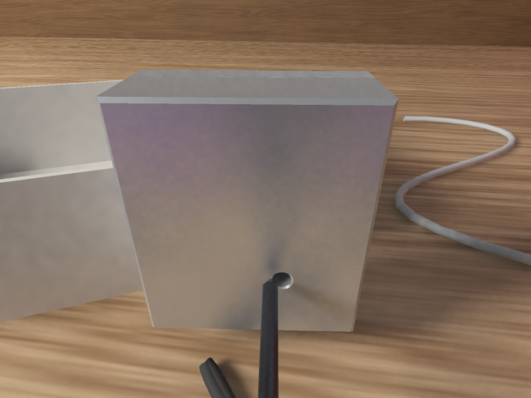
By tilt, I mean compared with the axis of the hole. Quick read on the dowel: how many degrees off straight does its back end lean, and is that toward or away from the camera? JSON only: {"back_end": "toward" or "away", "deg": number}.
{"back_end": "away", "deg": 3.3}

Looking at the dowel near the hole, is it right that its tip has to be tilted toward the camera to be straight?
No

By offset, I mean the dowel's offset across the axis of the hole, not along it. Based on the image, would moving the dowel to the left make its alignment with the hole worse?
Yes

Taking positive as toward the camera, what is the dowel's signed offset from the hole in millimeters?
+2 mm

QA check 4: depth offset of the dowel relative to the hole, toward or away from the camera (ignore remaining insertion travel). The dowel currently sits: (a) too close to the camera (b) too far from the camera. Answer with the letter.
a

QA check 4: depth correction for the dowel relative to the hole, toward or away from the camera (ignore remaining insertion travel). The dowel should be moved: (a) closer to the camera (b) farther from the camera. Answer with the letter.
b
